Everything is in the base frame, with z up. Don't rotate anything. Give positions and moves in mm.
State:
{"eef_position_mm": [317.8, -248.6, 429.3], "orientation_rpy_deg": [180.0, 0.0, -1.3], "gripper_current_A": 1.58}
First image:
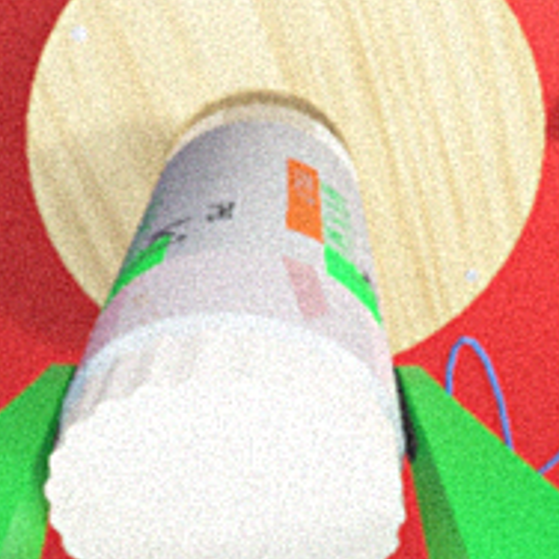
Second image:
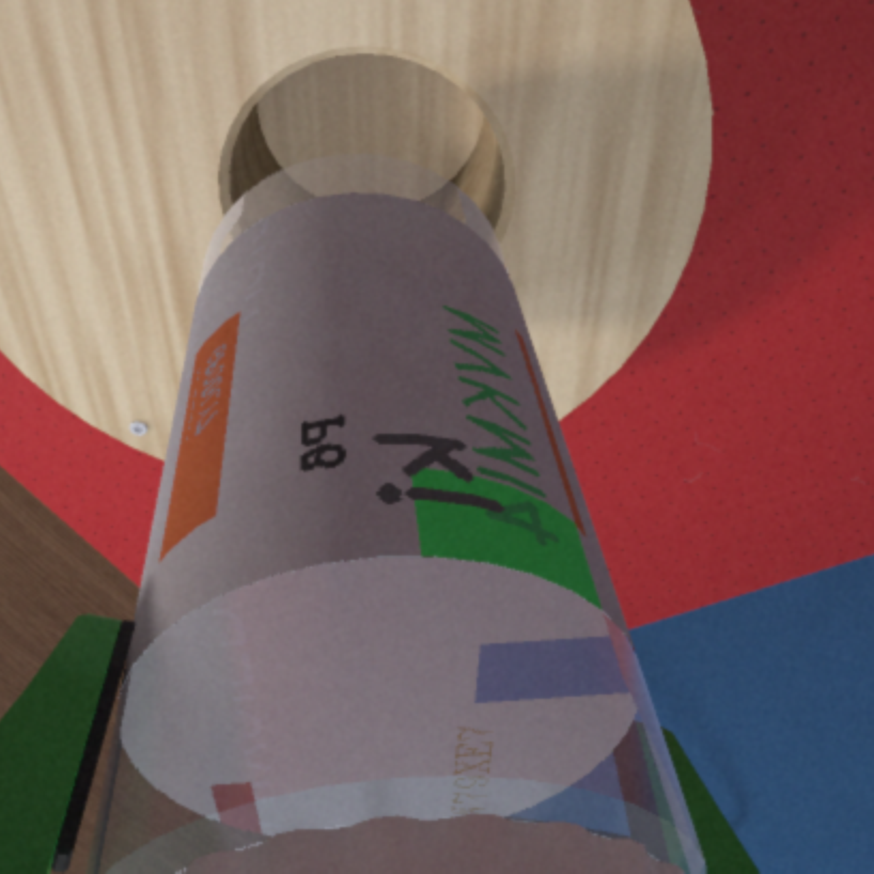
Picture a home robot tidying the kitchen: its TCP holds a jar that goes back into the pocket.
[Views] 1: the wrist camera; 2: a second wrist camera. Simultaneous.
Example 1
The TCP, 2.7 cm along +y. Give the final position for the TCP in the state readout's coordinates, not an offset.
[317.8, -221.6, 429.3]
